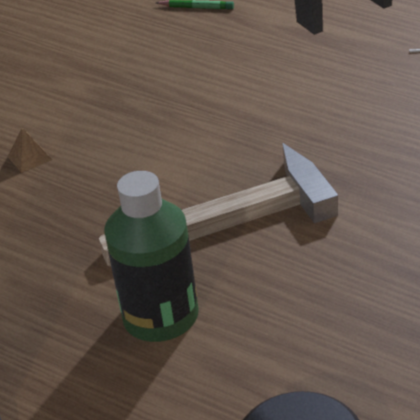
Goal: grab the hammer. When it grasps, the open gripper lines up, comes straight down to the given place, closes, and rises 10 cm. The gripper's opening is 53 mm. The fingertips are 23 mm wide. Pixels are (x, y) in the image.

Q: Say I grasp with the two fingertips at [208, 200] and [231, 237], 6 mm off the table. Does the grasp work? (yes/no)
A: yes
